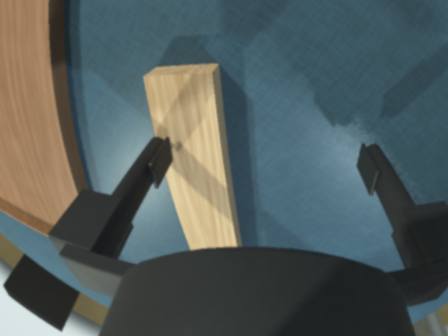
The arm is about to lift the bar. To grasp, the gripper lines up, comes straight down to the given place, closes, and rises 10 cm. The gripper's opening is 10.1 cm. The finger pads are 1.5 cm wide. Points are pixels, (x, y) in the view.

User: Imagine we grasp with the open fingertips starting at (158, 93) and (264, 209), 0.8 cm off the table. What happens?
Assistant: A finger hits the bar on the way in.
